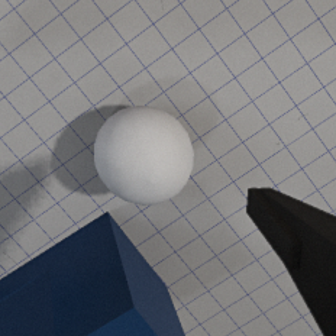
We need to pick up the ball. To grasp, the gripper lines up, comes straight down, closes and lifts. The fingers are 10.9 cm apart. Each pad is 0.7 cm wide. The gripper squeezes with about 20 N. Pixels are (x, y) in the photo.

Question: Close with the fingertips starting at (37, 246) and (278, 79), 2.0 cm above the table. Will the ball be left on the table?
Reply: No.
